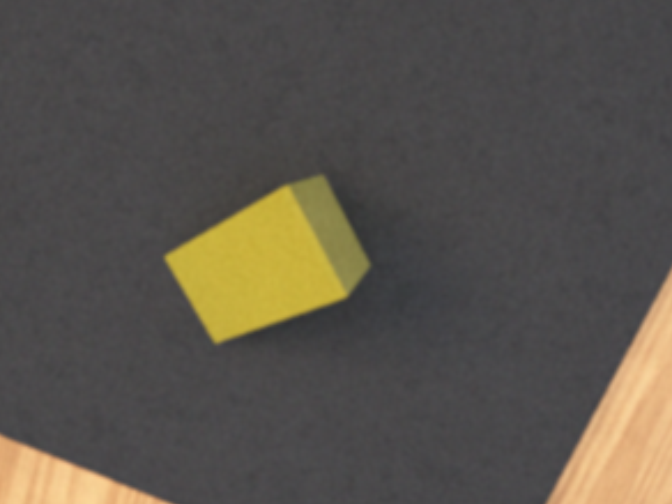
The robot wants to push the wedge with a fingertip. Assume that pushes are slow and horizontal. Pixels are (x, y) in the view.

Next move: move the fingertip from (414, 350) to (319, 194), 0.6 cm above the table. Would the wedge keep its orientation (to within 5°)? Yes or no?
No
